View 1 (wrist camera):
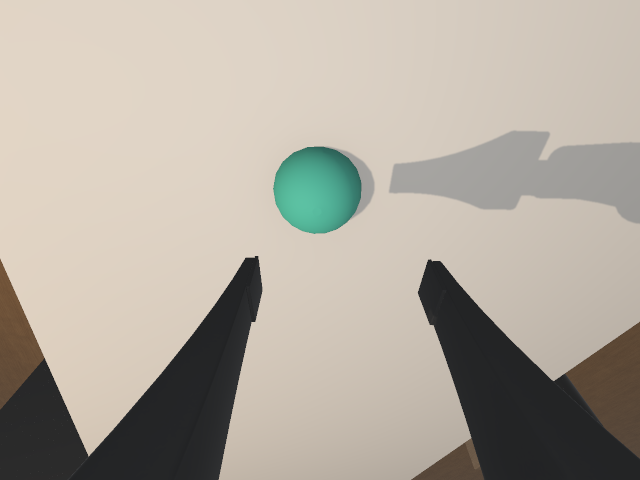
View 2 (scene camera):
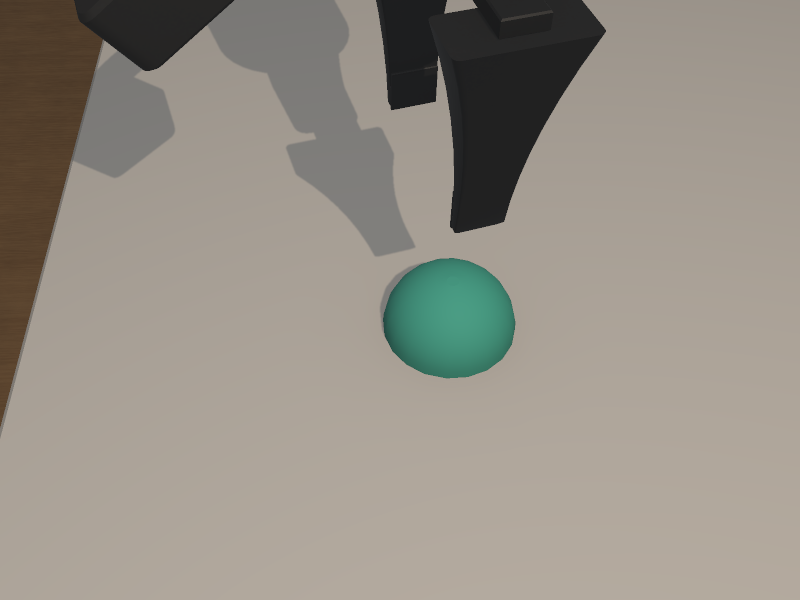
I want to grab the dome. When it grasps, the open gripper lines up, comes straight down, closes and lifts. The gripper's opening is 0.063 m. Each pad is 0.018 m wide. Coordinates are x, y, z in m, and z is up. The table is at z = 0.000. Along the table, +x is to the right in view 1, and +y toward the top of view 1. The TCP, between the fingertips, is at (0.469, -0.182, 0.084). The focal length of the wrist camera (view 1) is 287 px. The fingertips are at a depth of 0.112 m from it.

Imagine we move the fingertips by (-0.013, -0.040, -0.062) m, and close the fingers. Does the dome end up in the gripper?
No.

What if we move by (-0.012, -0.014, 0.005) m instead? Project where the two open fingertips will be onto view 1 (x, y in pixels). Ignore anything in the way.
(233, 308) and (389, 311)

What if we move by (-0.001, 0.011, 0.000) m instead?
(255, 250) and (426, 253)

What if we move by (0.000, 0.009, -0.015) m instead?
(264, 231) and (416, 234)

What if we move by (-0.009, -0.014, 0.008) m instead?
(239, 313) and (398, 315)
